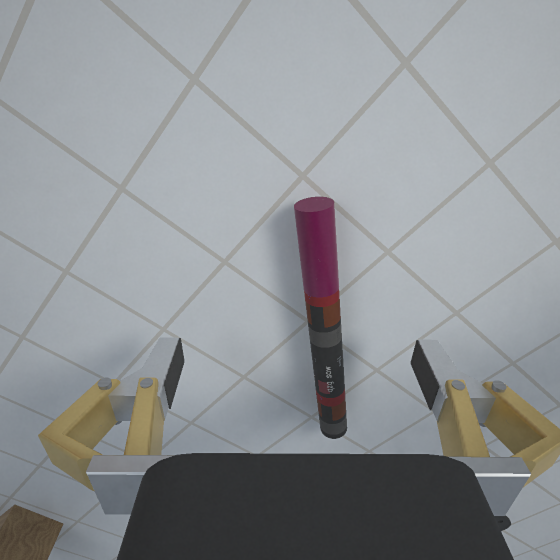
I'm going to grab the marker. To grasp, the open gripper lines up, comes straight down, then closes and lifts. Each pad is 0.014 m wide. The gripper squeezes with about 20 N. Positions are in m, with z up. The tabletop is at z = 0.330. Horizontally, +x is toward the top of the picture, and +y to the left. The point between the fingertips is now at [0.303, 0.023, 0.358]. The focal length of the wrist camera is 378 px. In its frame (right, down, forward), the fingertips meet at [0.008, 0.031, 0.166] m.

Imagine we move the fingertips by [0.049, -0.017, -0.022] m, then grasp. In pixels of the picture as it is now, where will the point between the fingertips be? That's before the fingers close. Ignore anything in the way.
[339, 226]

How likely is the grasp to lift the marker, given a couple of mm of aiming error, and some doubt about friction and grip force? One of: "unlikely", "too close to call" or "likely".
likely
